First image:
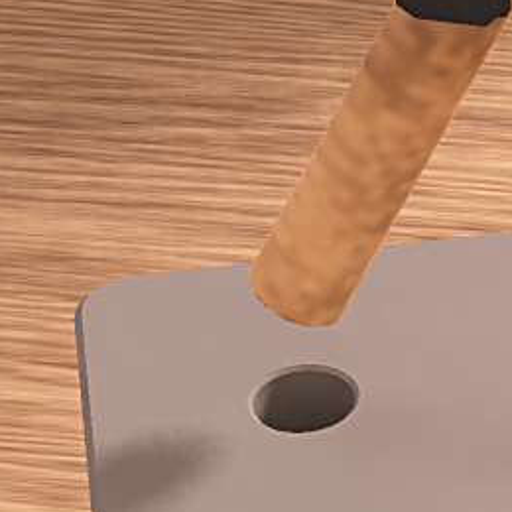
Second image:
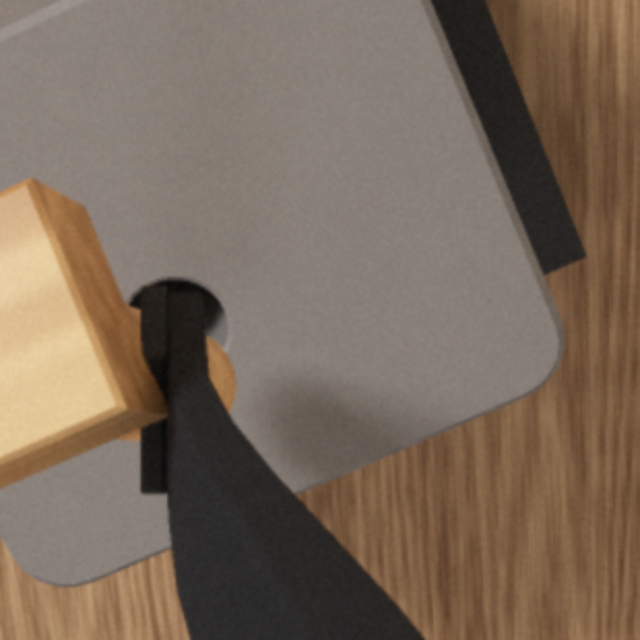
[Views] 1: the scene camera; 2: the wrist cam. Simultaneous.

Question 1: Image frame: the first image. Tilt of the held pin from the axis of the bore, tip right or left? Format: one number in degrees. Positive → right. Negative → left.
-30

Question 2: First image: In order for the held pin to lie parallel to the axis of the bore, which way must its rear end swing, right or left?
Left

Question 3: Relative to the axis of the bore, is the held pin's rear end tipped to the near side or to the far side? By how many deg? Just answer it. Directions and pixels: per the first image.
3 degrees to the far side

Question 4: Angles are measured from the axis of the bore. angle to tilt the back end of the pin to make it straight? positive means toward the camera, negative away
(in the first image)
+3°
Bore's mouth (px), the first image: (303, 398)
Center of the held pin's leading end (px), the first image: (291, 300)
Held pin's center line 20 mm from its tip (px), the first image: (360, 175)
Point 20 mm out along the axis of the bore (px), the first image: (290, 273)
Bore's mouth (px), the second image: (174, 331)
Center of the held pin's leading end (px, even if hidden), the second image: (181, 385)
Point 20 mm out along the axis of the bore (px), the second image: (182, 400)
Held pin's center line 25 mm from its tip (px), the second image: (132, 376)
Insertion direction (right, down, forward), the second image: [-0.03, -0.39, 0.92]
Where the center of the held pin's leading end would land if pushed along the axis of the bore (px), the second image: (175, 331)
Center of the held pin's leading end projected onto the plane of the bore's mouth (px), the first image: (302, 398)
